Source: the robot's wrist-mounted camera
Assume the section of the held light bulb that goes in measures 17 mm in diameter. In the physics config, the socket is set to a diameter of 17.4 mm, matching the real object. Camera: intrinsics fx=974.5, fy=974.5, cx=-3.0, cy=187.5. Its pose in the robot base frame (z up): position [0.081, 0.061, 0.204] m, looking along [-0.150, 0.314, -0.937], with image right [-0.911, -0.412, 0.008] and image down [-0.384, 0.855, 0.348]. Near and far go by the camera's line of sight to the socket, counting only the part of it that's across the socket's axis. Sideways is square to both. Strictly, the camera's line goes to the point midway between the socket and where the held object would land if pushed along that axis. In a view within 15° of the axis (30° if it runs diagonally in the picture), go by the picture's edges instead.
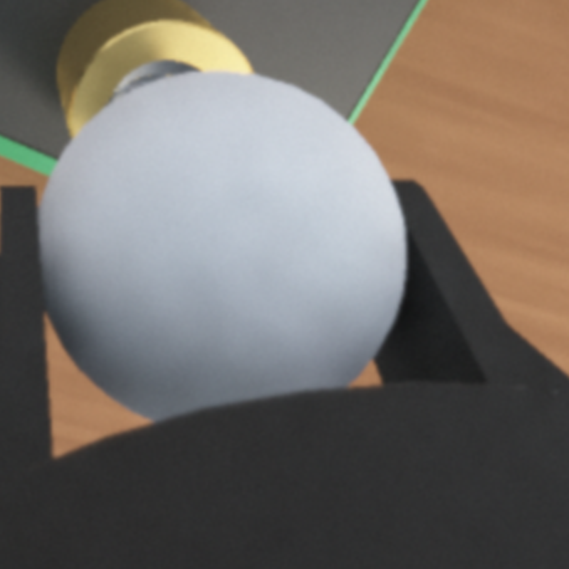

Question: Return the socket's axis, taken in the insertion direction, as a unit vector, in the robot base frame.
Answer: [0.00, 0.00, -1.00]

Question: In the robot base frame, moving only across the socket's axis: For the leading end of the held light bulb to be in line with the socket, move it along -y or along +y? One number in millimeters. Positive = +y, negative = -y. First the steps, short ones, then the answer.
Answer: Move right ≈ 2.1 mm, along [-0.56, -0.83, 0.00]
Move farther from the camera ≈ 2.1 mm, along [-0.83, 0.56, 0.00]
y: 2.1 × -0.83 + 2.1 × 0.56 = -0.6 mm
Answer: -0.6

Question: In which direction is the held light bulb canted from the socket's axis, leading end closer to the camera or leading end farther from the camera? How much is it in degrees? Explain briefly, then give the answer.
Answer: Leading end at (155, 128)
50 mm back along its center line: (237, 303)
If it were straight, that would be at (241, 285)
The difference has a component of 14.6 px farther from the camera
At about 9.49 px/mm, that's 14.6 / 9.49 = 1.5 mm
Its tail end leans asin(1.5 / 50) = 2° that way, so its leading end points closer to the camera
Answer: closer, 2°

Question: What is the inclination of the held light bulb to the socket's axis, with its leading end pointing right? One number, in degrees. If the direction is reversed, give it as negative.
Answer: 1

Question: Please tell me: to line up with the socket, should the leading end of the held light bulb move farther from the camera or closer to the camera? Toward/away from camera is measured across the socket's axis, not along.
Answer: farther

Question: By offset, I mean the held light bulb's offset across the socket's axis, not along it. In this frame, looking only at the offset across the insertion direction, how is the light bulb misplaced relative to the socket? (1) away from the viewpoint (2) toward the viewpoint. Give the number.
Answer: 2

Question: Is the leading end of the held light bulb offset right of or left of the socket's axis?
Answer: left

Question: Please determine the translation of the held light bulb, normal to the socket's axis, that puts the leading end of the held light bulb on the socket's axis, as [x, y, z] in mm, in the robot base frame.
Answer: [-2.9, -0.5, 0.0]

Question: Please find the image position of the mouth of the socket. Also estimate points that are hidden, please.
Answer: (165, 116)

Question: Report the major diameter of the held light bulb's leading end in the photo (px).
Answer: 110 px

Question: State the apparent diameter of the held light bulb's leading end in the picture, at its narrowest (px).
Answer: 101 px

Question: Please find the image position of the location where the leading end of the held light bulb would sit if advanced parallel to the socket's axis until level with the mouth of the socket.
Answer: (146, 112)
